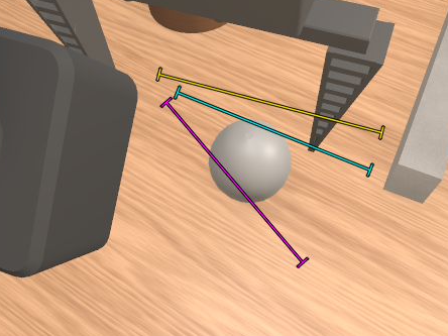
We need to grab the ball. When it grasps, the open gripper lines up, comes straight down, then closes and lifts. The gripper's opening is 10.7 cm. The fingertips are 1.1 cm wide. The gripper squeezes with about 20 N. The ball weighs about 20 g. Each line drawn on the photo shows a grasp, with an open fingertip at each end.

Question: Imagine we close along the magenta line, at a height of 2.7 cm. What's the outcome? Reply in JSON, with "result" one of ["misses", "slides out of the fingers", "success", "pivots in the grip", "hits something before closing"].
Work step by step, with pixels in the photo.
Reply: Open fingertips: [166, 102] and [302, 262]
Way in: clear.
The fingers overlap it by 1.0 cm from their tips.
They meet a corner or a slope.
That's too steep for friction to hold.
Answer: {"result": "slides out of the fingers"}
